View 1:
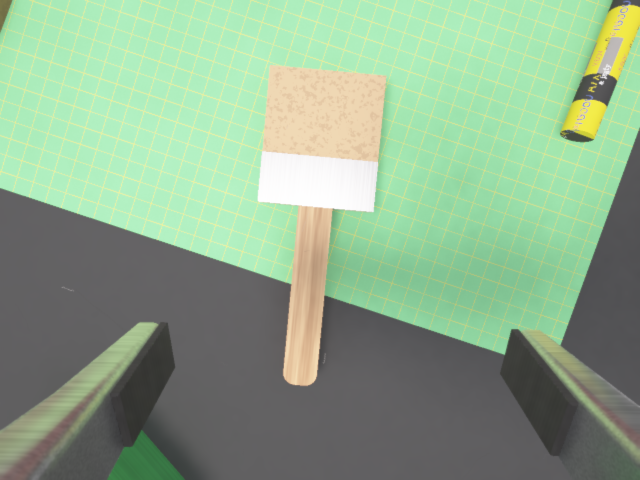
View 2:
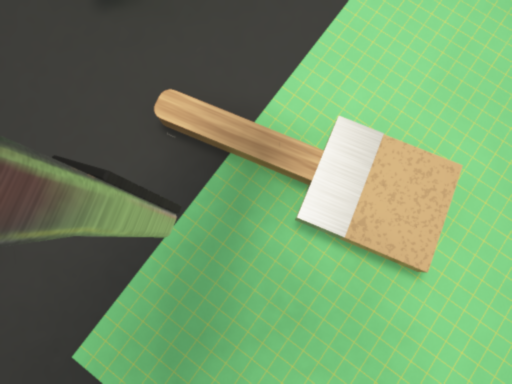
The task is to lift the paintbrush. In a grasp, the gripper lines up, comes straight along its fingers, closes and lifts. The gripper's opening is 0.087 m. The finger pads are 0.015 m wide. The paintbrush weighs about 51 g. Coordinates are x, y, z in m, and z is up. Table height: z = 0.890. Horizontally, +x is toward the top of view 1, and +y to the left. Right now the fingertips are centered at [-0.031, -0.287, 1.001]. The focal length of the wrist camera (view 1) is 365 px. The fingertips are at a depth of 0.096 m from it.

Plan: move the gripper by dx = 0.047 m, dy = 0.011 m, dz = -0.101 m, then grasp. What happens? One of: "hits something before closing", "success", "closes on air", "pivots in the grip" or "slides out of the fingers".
success

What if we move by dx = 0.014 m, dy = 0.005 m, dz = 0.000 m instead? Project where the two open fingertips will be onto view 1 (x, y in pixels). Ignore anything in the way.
[153, 293] and [486, 299]
